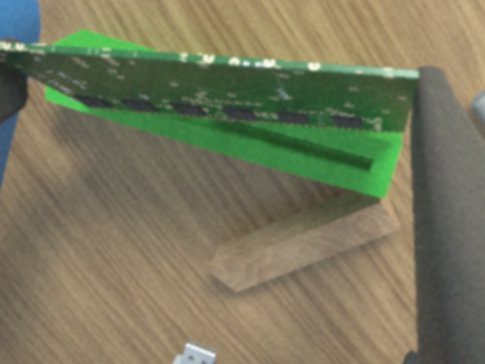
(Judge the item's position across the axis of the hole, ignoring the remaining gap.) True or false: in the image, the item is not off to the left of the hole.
True
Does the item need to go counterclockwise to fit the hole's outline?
No
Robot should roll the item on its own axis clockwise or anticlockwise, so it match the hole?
clockwise
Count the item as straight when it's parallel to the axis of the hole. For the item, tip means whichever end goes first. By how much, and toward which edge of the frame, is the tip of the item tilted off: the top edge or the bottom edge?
29° toward the bottom edge
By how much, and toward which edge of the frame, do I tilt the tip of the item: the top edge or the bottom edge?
29° toward the top edge
